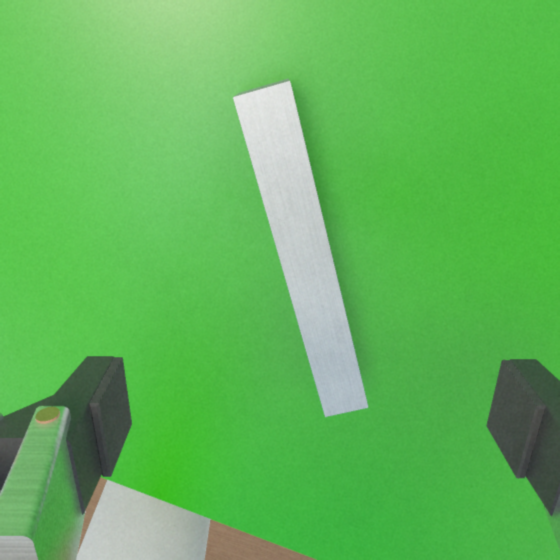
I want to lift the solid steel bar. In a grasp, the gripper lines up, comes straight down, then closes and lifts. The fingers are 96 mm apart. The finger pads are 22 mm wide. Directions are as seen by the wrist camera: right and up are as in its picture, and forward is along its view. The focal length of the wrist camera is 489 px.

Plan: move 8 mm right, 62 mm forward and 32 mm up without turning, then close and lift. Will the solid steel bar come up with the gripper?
No

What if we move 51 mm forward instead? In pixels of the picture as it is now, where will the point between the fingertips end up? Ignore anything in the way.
(302, 360)

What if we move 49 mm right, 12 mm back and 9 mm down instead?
(521, 439)

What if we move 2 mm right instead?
(319, 392)

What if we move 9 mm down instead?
(311, 426)
